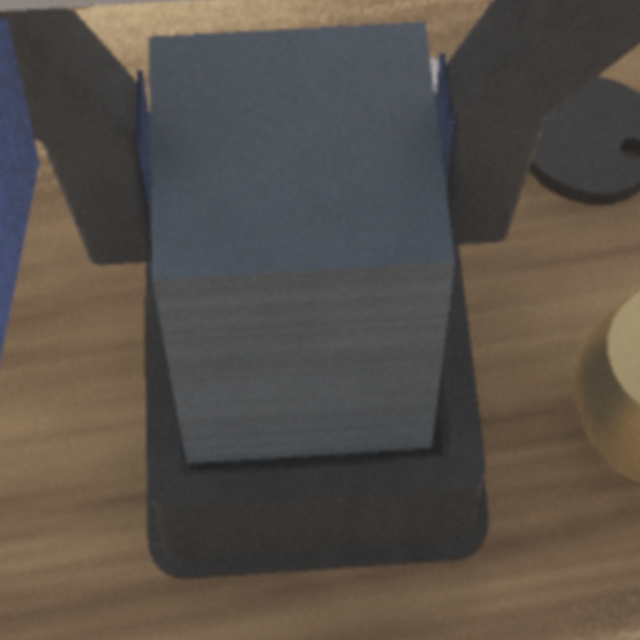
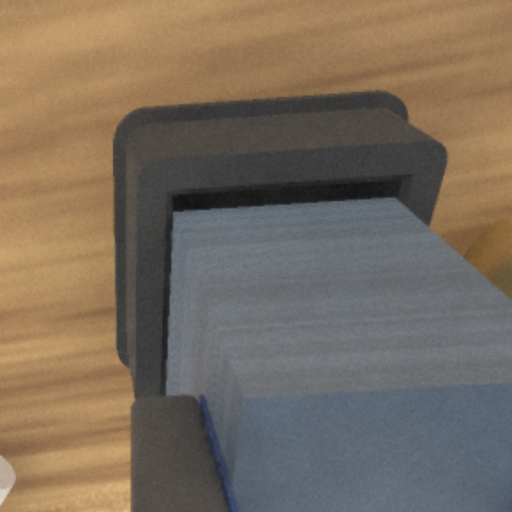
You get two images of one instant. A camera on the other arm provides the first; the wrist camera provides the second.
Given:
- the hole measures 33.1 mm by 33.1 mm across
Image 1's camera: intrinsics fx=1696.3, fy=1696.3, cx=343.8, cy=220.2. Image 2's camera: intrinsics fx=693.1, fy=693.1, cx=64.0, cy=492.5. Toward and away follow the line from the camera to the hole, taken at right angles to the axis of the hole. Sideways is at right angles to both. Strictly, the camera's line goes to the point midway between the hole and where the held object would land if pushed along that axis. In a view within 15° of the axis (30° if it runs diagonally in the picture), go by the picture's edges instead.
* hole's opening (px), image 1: (309, 345)
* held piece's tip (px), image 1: (302, 345)
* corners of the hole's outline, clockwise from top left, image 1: (183, 246), (419, 232), (443, 451), (189, 467)
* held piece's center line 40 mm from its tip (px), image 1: (297, 187)
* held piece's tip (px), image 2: (269, 307)
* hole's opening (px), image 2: (273, 297)
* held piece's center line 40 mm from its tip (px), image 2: (351, 463)
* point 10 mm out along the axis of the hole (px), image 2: (289, 327)
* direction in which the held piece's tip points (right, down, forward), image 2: [-0.01, -0.65, 0.76]
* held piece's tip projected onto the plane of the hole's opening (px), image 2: (266, 302)
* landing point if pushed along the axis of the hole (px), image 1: (302, 351)
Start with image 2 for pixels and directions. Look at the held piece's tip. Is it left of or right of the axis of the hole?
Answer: left
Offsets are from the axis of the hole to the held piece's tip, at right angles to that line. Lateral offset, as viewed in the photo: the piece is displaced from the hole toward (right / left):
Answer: Left
